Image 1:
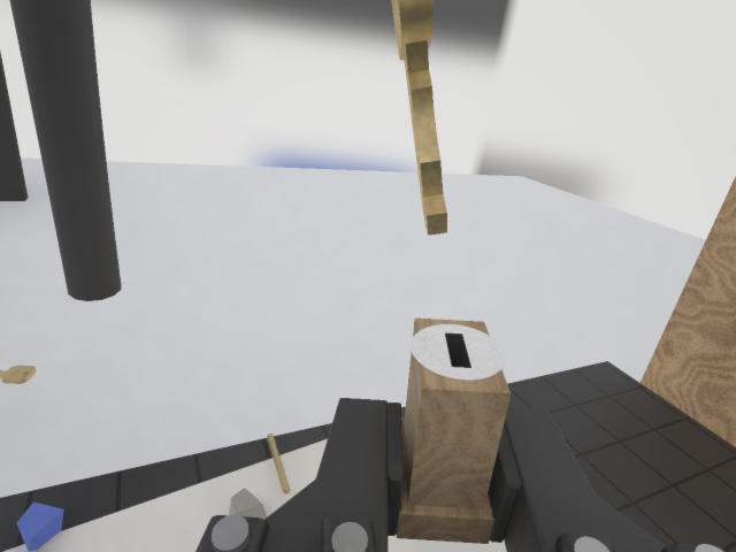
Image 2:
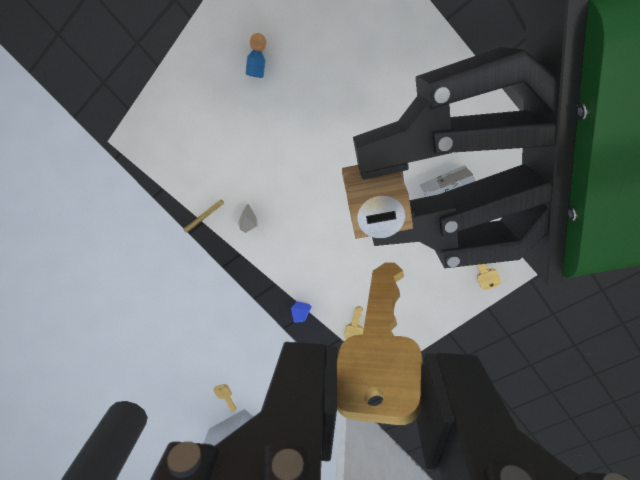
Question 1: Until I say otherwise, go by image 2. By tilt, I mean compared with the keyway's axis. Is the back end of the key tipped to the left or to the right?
left
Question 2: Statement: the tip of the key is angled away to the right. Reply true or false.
true
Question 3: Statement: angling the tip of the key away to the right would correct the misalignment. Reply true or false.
false
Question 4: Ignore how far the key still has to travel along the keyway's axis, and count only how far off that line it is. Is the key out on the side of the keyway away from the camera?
Yes
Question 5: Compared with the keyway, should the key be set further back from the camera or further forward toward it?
Further forward
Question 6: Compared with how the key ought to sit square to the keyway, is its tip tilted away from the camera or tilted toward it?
Toward it
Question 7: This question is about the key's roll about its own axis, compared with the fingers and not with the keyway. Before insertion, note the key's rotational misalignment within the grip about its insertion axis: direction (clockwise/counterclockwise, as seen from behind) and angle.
Counterclockwise, 16.8°
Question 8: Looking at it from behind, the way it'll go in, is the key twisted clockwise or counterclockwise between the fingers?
counterclockwise
